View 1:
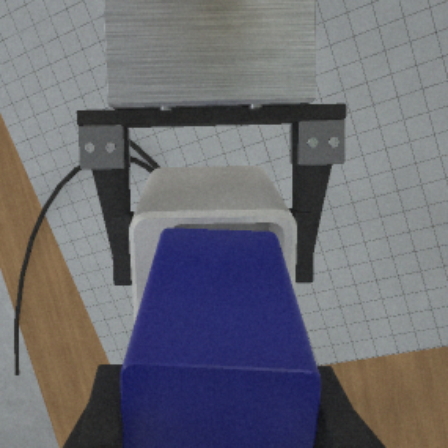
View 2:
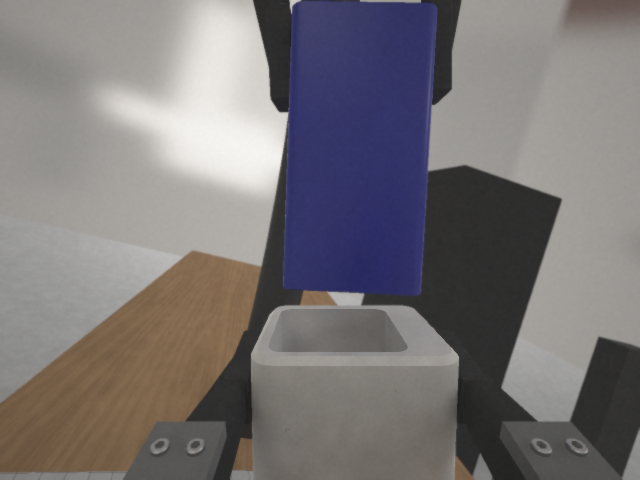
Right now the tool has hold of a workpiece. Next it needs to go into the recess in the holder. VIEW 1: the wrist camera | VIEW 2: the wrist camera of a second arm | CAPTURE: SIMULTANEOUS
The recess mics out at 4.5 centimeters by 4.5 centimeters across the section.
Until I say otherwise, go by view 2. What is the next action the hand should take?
Swing the workpiece's tail end 2° to the left, pivoting on its tip. Roll it 3° anticlockwise, as seen from its tail end. Shift the workpiece 0.5 cm to the left and 0.6 cm away from the viewer. Then slide it straight in.
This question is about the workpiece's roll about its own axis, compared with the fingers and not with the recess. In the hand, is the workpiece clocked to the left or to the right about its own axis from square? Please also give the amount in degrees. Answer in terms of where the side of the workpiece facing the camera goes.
0°
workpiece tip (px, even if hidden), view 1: (217, 283)
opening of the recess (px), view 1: (226, 277)
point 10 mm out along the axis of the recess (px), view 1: (227, 288)
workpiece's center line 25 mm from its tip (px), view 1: (217, 317)
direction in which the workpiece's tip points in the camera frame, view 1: [0.06, -0.32, 0.95]
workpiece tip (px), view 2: (348, 280)
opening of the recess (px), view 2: (335, 326)
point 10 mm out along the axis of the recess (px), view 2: (335, 300)
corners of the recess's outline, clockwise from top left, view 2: (282, 308), (384, 308), (411, 352), (265, 352)
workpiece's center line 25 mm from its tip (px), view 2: (351, 208)
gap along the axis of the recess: 1.9 cm
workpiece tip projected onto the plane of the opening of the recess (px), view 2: (348, 332)
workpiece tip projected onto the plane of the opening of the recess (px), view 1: (215, 263)
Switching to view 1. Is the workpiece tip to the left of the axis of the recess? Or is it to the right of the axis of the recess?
left
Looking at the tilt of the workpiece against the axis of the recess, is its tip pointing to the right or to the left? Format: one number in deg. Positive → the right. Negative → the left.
2
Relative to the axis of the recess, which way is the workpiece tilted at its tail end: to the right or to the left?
left
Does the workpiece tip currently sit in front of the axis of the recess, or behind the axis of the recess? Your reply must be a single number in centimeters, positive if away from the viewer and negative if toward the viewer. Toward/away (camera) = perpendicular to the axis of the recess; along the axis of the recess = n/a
-0.7
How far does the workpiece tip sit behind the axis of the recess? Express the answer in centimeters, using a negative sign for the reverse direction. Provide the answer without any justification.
-0.7
